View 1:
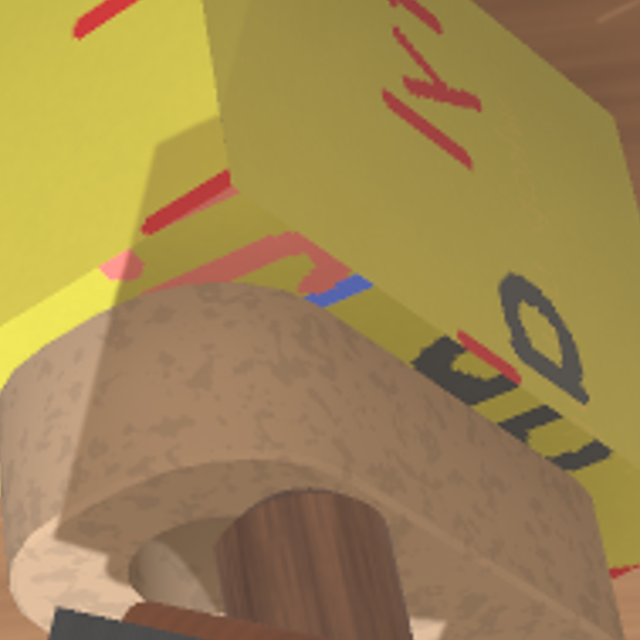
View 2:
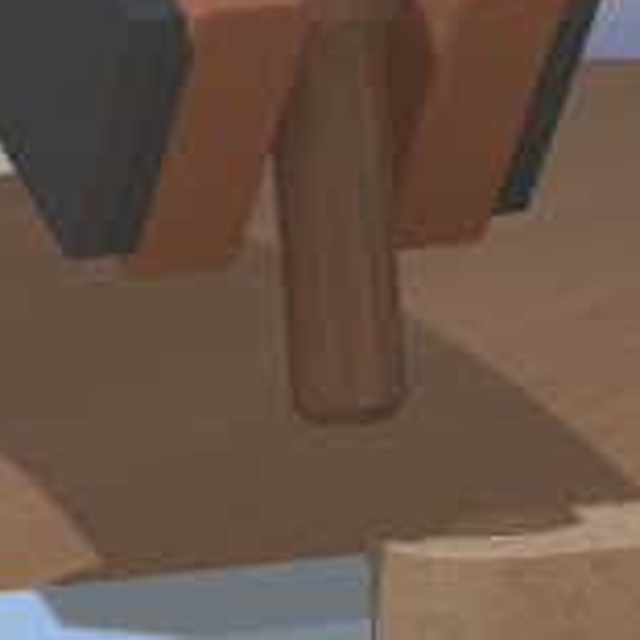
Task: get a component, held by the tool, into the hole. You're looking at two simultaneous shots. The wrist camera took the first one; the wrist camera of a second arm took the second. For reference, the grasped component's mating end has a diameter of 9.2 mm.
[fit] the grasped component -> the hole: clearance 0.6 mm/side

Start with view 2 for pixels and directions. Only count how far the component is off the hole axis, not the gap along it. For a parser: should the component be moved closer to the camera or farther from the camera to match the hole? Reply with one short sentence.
It should be moved closer to the camera.

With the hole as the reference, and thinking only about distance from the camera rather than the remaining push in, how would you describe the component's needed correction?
Closer to the camera

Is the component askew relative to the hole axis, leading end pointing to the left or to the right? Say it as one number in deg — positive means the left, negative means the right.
-2

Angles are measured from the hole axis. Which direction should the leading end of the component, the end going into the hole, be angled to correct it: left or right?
left

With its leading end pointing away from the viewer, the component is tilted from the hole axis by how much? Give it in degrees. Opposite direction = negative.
-2

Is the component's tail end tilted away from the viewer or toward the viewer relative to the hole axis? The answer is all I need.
Away
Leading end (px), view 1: x=297, y=523
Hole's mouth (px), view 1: x=217, y=566
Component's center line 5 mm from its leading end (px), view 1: x=312, y=601
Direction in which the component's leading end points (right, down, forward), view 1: [-0.06, -0.77, 0.64]
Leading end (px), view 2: x=350, y=421
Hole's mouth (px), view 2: x=509, y=522
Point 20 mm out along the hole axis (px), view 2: x=500, y=264
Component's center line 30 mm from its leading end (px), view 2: x=321, y=37
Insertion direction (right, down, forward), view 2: [0.03, 0.98, 0.19]
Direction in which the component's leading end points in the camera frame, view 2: [0.07, 0.99, 0.15]
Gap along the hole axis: 6.9 mm
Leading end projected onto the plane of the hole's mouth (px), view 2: x=354, y=508
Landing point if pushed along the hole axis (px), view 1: x=279, y=416
